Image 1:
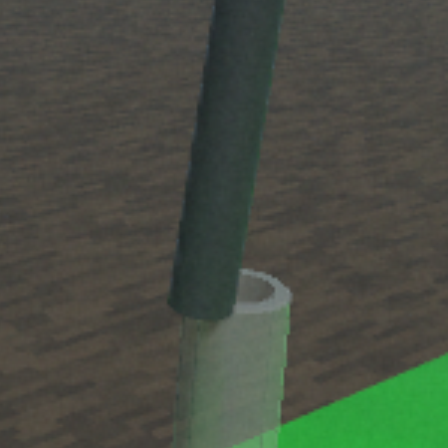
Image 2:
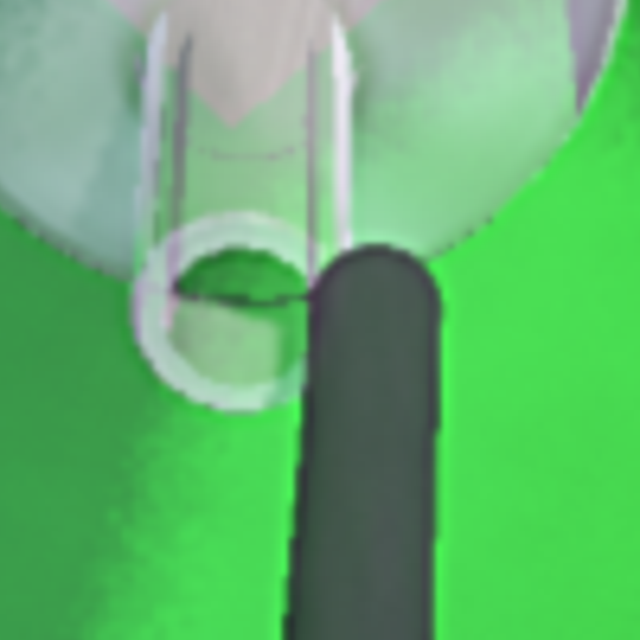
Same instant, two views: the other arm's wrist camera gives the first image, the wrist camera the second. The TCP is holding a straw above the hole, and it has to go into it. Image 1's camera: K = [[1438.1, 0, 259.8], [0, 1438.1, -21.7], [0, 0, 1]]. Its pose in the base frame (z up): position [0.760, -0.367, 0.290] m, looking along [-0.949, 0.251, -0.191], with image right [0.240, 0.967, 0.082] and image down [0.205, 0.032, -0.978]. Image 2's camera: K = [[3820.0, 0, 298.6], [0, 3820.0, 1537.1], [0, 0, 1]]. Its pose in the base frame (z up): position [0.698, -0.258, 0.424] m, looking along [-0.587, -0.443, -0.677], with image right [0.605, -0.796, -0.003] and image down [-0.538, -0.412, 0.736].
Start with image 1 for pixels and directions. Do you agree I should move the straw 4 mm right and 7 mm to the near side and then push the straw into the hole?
Not yet. That move goes the wrong way. Swing the straw's rear end 4° left, pivoting on its leading end. Shift the straw 4 mm right and 7 mm to the far side. Then push it straight in.
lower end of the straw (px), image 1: (200, 305)
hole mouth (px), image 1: (238, 288)
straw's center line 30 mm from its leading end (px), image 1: (240, 56)
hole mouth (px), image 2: (241, 317)
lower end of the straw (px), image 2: (376, 307)
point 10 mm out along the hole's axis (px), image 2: (238, 409)
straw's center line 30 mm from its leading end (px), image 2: (361, 568)
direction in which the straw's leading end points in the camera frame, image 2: [0.04, -0.69, 0.72]
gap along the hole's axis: 0 mm
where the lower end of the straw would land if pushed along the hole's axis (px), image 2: (376, 303)
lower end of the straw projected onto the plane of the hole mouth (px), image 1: (200, 308)

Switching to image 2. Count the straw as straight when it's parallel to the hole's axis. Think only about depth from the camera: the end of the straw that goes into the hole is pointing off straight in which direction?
Away from the camera
